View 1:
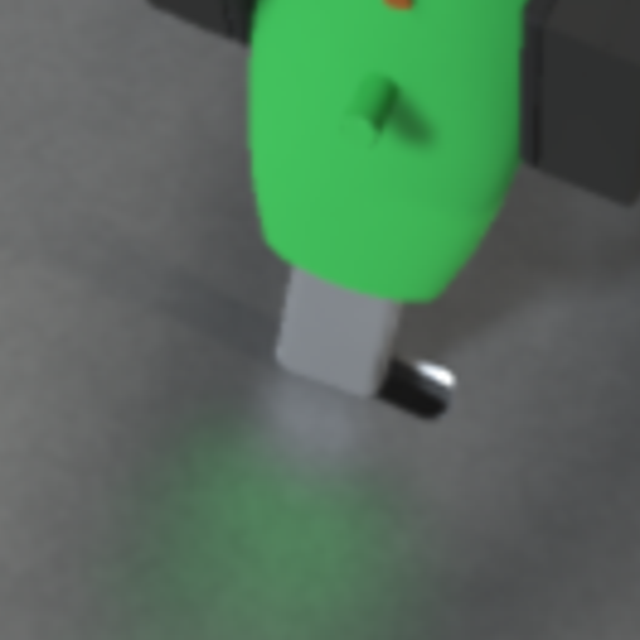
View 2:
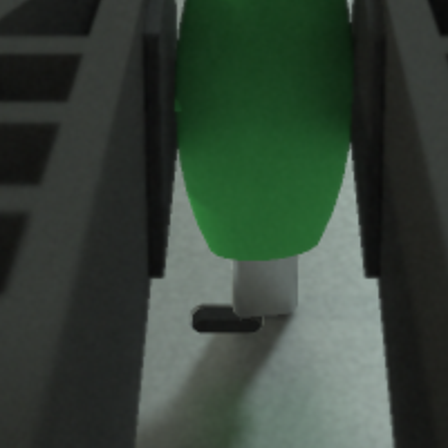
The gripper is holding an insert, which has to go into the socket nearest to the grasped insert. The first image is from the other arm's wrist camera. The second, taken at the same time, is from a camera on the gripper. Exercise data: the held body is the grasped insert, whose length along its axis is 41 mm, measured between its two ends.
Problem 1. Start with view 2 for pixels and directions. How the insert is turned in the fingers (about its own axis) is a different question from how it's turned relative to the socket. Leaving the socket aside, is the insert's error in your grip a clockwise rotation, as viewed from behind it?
No
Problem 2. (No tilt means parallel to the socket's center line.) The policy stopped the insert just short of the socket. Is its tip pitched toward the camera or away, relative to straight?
Its tip is pitched away from the camera.
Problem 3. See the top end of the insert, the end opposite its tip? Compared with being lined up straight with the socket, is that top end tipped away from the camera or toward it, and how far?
Toward the camera, 3.9 degrees.
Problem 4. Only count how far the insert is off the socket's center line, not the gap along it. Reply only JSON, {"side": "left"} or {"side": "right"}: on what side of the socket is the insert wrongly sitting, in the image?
{"side": "right"}
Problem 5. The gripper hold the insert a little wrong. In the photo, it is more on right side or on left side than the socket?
Right side
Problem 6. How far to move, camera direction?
1.0 mm toward the camera.
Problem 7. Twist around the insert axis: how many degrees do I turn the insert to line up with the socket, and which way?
5.9°, clockwise
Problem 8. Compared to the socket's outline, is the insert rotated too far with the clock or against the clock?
against
